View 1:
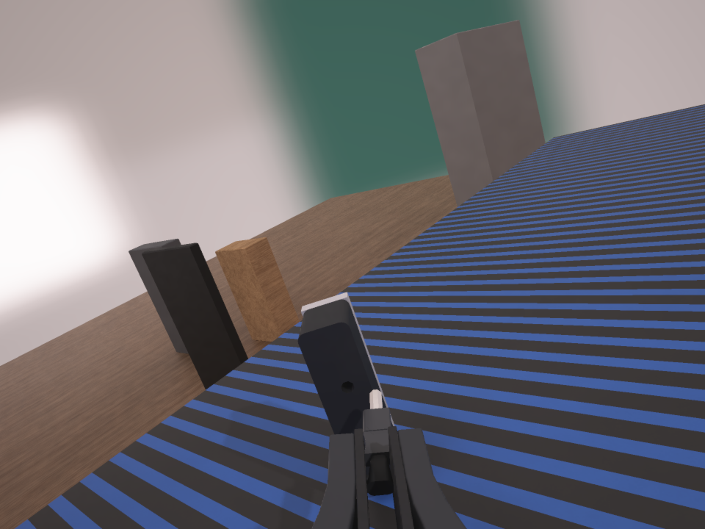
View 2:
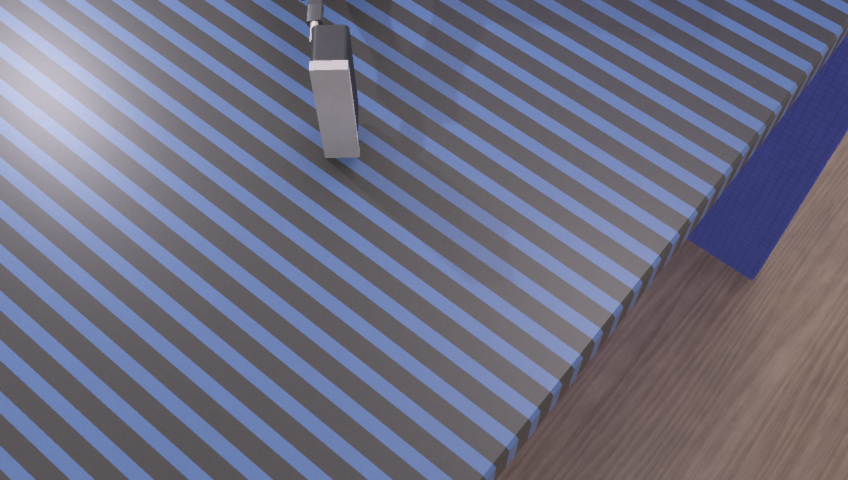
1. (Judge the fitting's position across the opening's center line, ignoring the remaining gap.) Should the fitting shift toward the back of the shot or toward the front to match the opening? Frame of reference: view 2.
Toward the front

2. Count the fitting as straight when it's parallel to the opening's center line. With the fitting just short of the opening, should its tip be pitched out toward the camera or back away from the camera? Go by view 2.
Out toward the camera

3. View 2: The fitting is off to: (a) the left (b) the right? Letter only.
a

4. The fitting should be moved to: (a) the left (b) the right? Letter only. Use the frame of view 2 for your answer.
b
